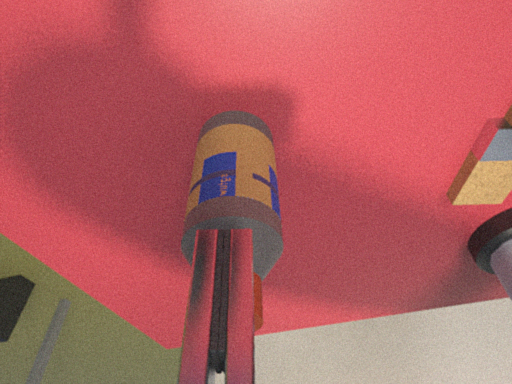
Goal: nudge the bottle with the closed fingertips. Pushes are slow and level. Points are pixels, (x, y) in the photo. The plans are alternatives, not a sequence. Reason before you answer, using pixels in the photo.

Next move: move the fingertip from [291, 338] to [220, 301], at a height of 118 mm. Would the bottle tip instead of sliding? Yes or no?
Center of mass: [234, 199]
The push is 118 mm up, and the edge of the base is 25 mm past the center of mass.
Tipping takes table friction over about 0.2, and most tables have more.
Answer: Yes

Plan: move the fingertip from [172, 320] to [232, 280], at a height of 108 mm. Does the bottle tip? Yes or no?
Center of mass: [234, 199]
The push is 108 mm up, and the edge of the base is 25 mm past the center of mass.
Tipping takes table friction over about 0.2, and most tables have more.
Answer: Yes
